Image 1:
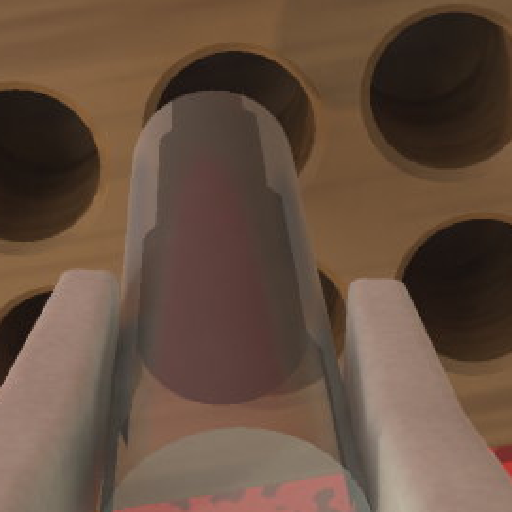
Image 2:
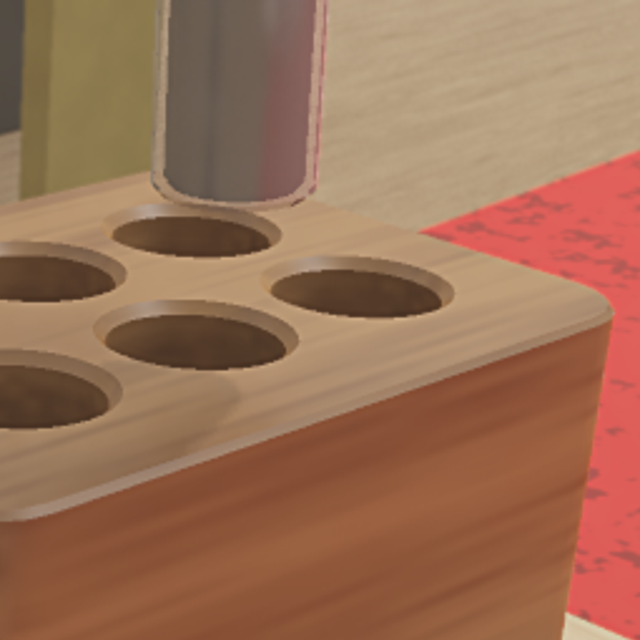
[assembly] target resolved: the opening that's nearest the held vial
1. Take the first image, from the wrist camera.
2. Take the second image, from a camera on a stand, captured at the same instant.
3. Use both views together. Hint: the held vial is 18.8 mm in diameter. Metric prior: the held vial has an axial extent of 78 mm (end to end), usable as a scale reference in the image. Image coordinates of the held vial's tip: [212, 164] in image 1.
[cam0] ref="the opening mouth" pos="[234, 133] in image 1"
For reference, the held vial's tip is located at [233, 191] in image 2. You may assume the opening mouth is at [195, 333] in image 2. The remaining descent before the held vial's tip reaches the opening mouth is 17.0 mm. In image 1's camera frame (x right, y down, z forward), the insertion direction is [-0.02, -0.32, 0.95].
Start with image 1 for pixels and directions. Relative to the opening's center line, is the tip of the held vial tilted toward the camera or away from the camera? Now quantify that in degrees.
Toward, 1°

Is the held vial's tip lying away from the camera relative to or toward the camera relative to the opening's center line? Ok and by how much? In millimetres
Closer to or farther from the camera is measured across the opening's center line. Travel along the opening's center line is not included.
Toward, 1.4 mm

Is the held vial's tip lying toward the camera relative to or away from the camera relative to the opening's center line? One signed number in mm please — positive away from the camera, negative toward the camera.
-1.4

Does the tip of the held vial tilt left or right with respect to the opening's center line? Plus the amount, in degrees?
Left, 1°

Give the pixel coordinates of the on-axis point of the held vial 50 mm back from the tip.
[224, 358]

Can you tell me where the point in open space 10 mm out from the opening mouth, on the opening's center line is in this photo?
[235, 156]

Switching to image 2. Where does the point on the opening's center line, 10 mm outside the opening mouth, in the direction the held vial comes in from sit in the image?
[201, 250]

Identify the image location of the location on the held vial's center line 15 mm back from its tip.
[239, 58]

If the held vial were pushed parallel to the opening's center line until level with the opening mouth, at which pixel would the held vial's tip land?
[222, 333]

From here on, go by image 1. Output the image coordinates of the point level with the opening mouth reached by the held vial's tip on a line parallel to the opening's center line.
[213, 122]

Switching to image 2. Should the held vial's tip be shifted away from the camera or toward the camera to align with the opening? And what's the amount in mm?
Toward, 0.6 mm

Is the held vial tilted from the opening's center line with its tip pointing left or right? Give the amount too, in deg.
Right, 2°

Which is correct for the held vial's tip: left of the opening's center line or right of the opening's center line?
Right

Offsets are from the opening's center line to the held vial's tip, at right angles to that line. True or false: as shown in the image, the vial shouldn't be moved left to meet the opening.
False
